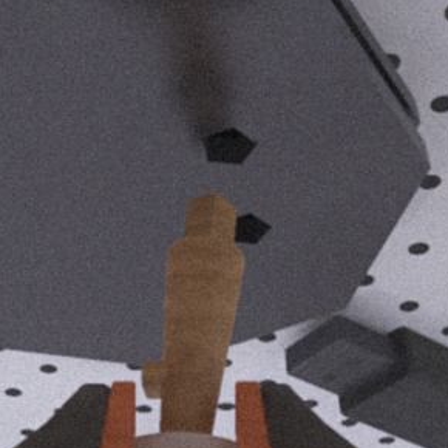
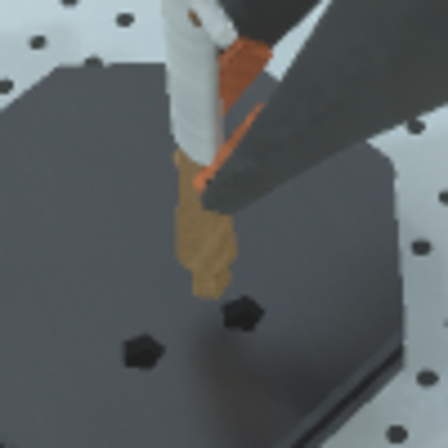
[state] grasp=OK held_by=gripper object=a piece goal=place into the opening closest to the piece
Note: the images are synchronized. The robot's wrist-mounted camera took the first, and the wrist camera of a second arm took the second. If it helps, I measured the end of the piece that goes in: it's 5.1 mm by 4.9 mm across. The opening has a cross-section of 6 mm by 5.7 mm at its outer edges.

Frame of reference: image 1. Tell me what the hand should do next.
Tilt the piece's tail end 6° right, pivoting on its leading end. Shift the piece 2.0 mm right and 3.6 mm towards the camera. Then push it straight in.
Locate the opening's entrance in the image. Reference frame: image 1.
(228, 147)
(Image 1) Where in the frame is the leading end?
(211, 208)
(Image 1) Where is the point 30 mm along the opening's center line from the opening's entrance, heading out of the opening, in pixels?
(239, 403)
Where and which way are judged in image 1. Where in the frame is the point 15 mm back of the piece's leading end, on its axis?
(197, 327)
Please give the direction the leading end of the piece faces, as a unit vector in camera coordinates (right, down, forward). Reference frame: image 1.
[0.11, -0.70, 0.71]
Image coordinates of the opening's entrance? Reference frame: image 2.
(242, 314)
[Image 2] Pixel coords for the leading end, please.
(209, 286)
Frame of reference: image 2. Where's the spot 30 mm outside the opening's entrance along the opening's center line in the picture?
(232, 173)
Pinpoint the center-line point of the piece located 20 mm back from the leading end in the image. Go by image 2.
(201, 178)
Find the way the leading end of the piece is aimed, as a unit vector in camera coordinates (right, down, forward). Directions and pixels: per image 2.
[-0.02, 0.73, 0.68]
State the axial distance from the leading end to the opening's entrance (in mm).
5.3
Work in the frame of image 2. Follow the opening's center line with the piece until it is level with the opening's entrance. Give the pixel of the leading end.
(211, 309)
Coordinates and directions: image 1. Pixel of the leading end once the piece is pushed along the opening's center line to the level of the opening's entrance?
(210, 170)
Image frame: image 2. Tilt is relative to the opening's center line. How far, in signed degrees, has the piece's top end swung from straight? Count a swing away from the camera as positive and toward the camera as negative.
+6°
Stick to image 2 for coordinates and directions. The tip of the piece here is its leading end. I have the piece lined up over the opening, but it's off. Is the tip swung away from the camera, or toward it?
Toward the camera.
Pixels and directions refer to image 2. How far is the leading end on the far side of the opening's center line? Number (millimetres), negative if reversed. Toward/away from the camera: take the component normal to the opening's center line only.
1.2
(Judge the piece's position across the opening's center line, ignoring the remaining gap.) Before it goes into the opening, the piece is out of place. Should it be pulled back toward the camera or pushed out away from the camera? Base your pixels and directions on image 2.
Pulled back
